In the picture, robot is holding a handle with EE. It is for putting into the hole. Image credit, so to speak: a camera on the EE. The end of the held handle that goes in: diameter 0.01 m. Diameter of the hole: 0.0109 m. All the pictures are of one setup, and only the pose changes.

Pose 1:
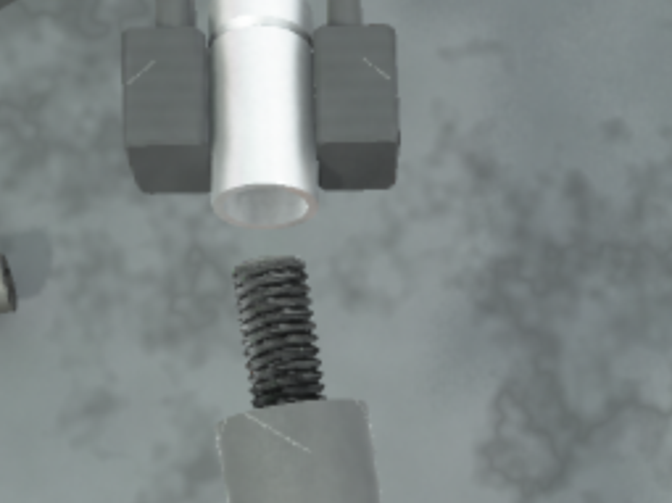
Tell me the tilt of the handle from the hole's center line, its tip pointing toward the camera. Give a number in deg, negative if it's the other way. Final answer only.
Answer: 5
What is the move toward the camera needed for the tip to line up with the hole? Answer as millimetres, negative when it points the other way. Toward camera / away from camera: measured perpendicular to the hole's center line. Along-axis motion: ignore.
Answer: 0.1
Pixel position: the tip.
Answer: [268, 266]

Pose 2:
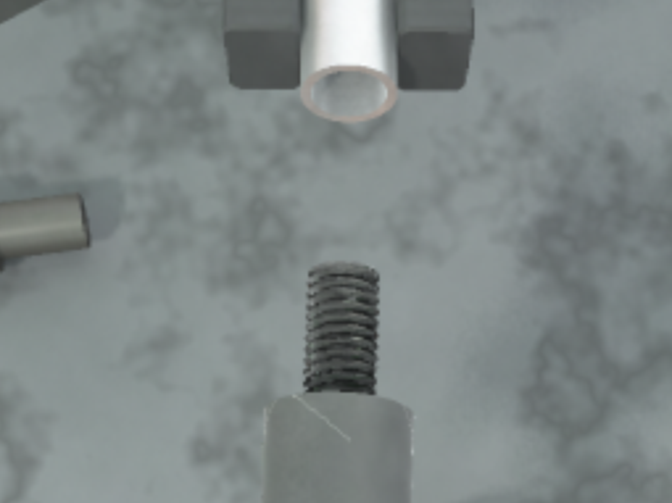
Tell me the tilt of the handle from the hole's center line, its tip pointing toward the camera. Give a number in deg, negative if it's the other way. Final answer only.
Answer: 2
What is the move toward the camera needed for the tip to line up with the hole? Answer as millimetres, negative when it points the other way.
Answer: -3.2
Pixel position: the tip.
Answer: [343, 274]

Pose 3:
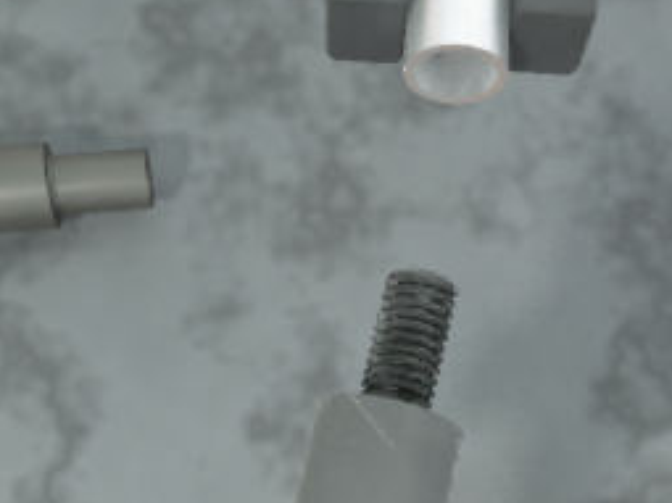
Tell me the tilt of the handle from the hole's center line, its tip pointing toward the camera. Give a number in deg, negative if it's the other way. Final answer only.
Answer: 0
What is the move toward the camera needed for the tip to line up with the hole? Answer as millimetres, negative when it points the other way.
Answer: 6.4
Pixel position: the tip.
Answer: [422, 283]

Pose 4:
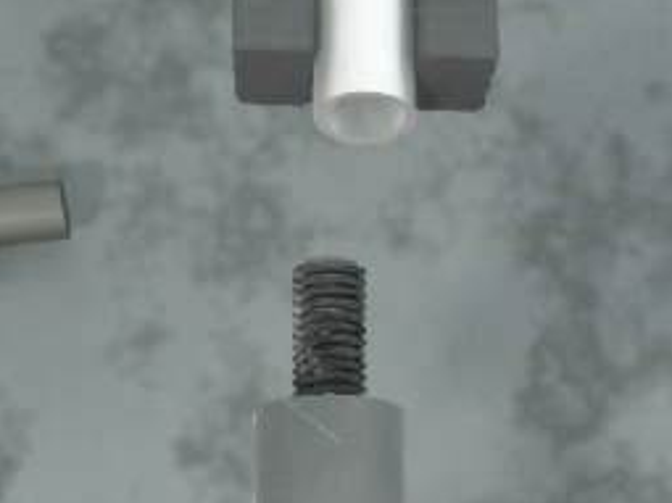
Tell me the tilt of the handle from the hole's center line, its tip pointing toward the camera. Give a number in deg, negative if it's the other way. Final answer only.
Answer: 1
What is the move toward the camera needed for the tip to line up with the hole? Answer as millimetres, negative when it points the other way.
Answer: 0.7
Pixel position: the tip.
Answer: [329, 268]

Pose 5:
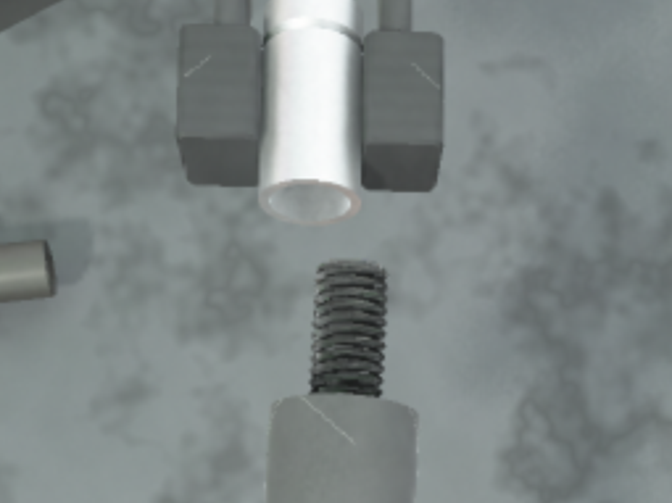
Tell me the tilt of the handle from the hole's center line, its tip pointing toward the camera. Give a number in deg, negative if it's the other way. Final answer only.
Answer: 1
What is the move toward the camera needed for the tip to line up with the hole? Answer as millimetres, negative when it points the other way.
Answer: 0.3
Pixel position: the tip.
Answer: [352, 271]

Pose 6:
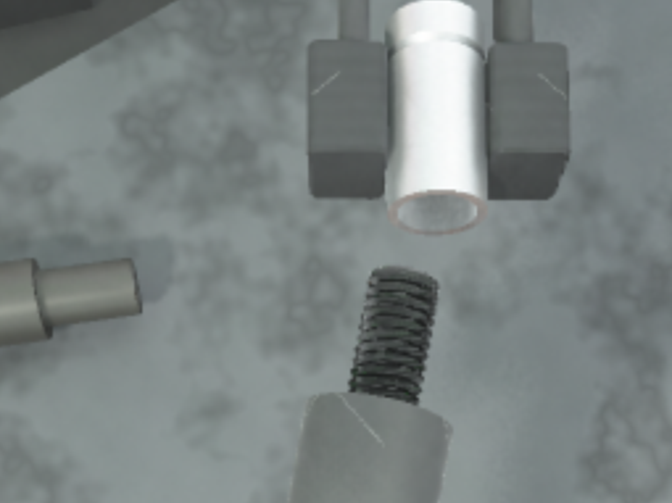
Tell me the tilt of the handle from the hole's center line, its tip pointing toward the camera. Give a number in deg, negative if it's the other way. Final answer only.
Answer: -1
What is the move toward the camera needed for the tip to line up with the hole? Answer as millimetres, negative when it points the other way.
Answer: 0.0
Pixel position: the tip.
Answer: [405, 280]

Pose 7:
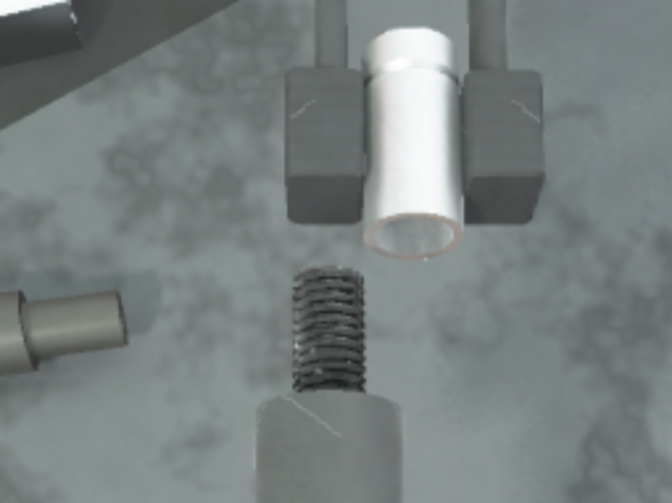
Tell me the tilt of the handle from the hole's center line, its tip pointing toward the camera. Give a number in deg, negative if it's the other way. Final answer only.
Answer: 0
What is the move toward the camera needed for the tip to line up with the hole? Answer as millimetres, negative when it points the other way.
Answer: 0.7
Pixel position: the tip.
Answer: [328, 278]

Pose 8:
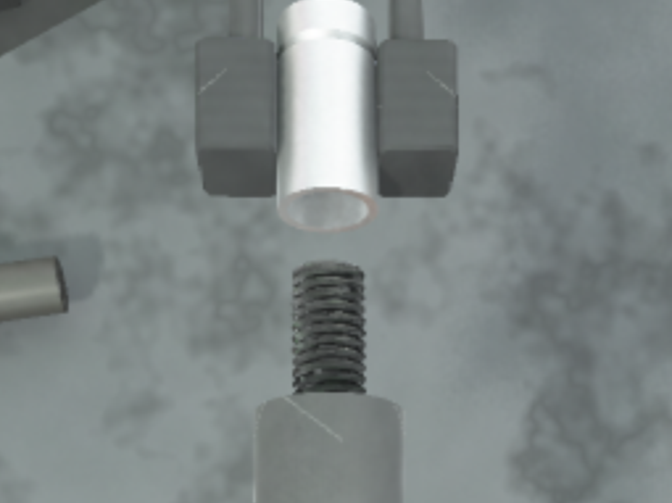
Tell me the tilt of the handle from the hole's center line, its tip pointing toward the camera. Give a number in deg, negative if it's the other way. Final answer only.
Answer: 0
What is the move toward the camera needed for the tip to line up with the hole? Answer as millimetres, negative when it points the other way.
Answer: 0.0
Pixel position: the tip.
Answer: [328, 273]
